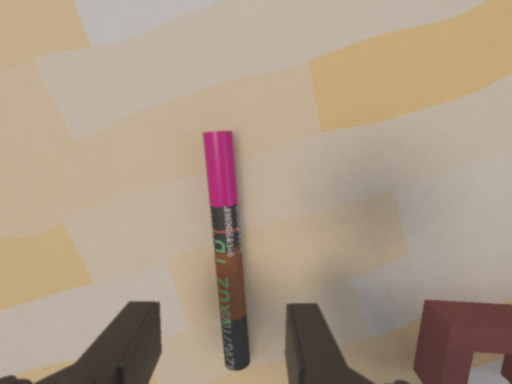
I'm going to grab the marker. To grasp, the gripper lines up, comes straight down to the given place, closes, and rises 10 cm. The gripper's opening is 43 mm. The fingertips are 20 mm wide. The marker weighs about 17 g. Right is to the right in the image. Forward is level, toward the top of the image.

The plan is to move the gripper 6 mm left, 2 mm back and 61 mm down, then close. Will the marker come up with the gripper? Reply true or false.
false
